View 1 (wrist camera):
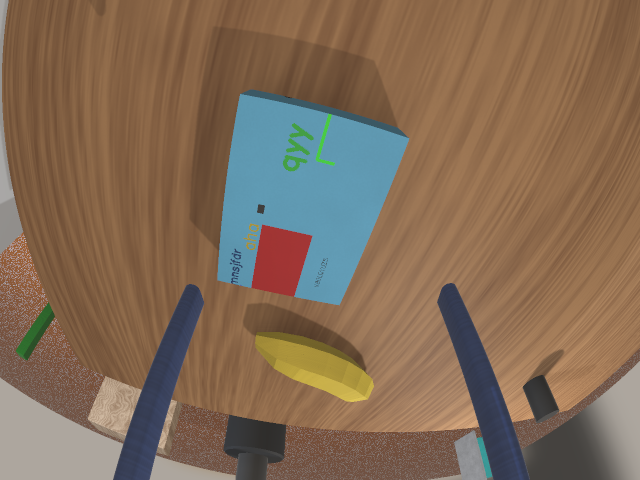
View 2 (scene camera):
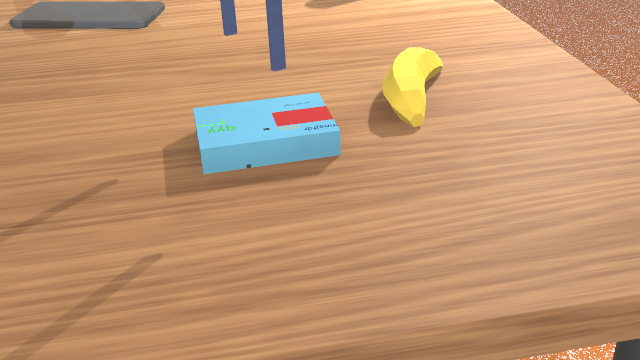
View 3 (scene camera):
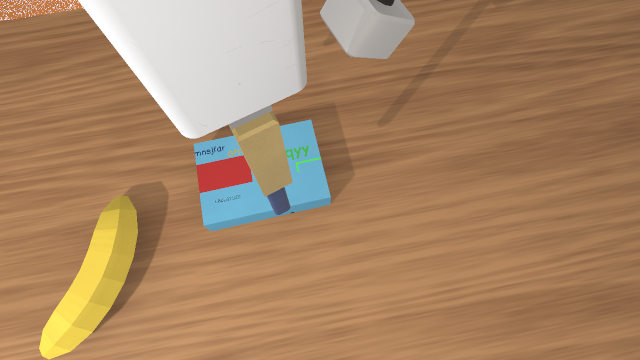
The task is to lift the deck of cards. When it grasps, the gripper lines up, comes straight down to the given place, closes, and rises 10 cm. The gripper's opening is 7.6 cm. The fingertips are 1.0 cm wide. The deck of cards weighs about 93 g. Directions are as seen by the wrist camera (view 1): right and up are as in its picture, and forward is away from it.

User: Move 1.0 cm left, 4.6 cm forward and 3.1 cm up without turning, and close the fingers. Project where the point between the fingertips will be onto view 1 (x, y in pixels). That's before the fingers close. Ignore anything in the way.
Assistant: (298, 210)

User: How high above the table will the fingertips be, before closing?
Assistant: 1.1 cm

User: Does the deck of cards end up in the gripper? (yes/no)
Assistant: yes
